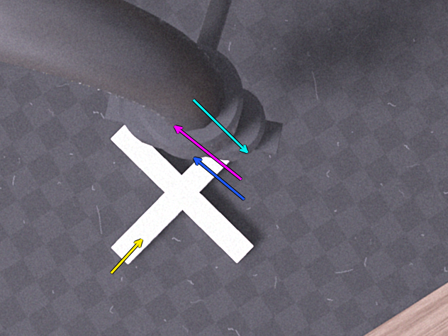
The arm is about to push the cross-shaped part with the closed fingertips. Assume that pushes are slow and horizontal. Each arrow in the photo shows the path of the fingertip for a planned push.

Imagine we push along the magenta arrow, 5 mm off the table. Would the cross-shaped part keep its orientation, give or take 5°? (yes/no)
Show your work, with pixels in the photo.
The push goes from (240, 178) to (175, 126).
In the photo, it goes mostly left.
The center of mass is at (182, 192).
The push's line passes above the center of mass.
Pushing left, above the center of mass, turns it counterclockwise.
Answer: no
